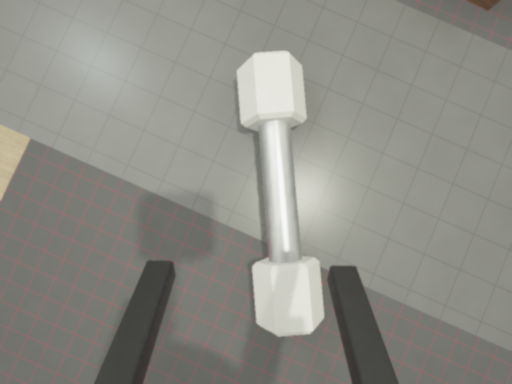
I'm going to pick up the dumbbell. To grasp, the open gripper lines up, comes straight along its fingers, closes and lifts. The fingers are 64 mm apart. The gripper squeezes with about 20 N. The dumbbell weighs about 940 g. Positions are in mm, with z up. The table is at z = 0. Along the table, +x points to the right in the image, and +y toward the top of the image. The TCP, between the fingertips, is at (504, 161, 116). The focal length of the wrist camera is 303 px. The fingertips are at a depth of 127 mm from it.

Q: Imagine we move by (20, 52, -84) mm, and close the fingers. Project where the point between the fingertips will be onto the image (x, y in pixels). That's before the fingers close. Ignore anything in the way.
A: (281, 170)

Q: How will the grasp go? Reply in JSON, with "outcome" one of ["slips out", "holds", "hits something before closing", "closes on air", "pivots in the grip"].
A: {"outcome": "slips out"}
